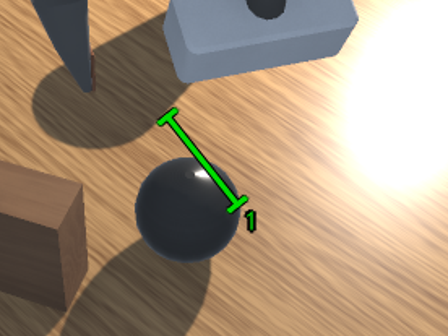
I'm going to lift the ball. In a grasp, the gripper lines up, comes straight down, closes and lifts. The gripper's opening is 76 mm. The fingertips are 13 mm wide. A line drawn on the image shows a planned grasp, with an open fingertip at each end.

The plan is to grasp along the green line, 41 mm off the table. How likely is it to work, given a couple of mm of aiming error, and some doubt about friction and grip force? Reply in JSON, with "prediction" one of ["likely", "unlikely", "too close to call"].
{"prediction": "unlikely"}
